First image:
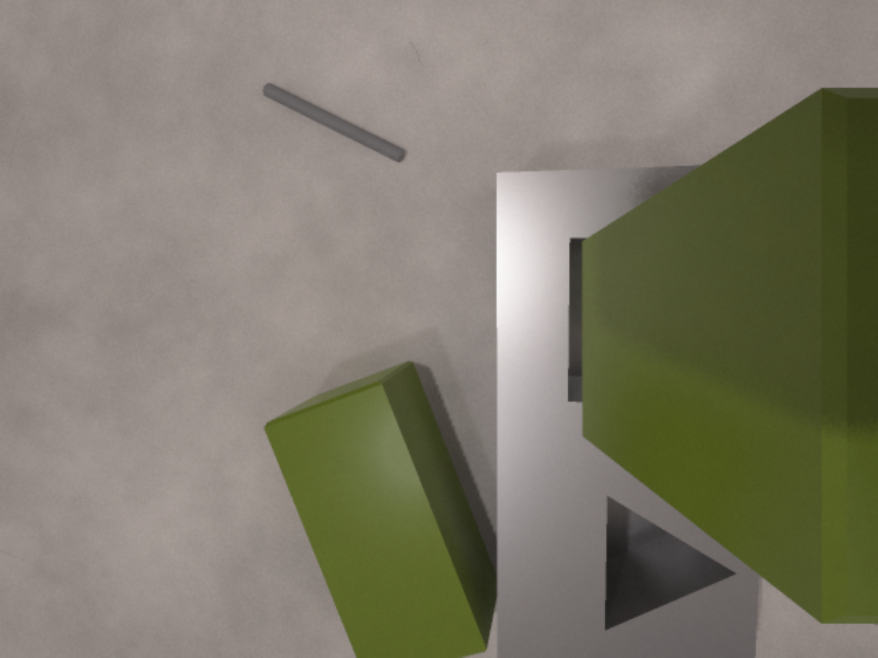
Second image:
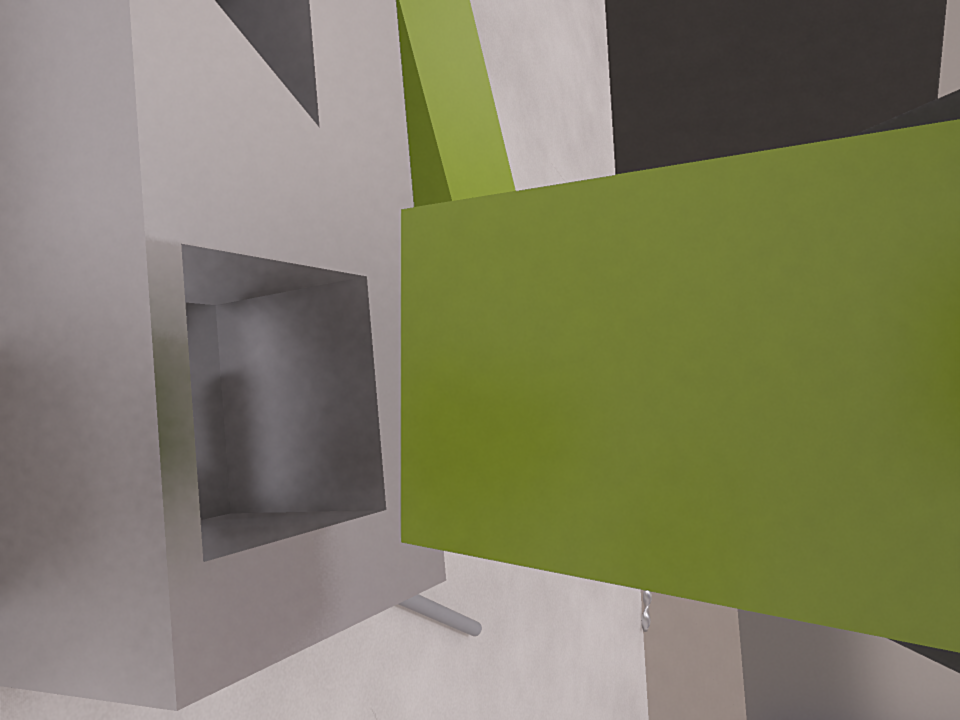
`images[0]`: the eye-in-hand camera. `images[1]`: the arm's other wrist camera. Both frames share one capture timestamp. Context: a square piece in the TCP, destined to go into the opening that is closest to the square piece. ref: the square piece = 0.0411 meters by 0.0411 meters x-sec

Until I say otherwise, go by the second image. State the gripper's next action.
Swing the square piece's tail end 6° up in the image and 10° away from the camera, pivoting on its leading end. Then push it straight in.
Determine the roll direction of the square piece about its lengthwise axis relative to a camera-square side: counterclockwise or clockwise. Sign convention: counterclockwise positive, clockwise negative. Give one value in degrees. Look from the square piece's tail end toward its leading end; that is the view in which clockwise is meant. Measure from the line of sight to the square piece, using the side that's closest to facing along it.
+1
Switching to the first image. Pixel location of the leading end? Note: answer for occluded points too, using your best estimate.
(678,338)
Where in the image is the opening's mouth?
(654,321)
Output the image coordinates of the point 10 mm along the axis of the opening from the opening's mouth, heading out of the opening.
(660,325)
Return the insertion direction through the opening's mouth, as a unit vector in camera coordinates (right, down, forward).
[0.19, -0.11, 0.98]
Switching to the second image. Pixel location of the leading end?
(492,373)
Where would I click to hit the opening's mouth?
(298,395)
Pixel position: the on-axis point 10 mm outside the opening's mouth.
(346,390)
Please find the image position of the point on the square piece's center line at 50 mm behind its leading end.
(871,378)
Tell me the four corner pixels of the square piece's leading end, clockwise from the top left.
(400,221), (562,254), (562,489), (400,529)
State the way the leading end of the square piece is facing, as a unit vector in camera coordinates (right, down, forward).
[-0.79, 0.00, 0.61]
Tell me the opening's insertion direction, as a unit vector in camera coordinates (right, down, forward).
[-0.88, 0.11, 0.46]
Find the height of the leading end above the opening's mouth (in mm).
36.3 mm
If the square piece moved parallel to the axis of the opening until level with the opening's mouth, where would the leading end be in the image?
(298,394)
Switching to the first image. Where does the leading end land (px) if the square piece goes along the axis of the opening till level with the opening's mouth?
(654,322)
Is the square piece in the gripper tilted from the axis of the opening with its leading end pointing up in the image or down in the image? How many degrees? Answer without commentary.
Down, 6°
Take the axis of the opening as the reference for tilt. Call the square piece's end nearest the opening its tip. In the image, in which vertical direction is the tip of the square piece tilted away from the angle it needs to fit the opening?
Down
